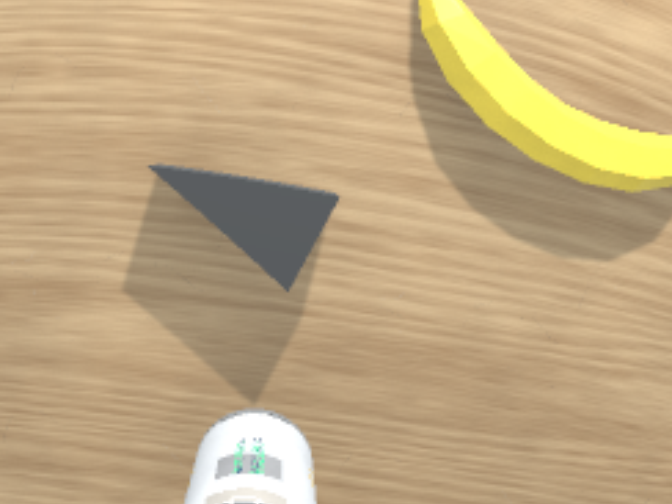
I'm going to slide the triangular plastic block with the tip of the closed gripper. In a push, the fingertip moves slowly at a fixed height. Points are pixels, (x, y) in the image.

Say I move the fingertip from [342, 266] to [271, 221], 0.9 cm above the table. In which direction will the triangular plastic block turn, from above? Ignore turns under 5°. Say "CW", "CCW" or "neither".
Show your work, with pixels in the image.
In the image, it goes mostly left.
The center of mass is at [259, 214].
The push's line passes through the center of mass.
Pushing left, through the center of mass, slides it with almost no turn.
Answer: neither
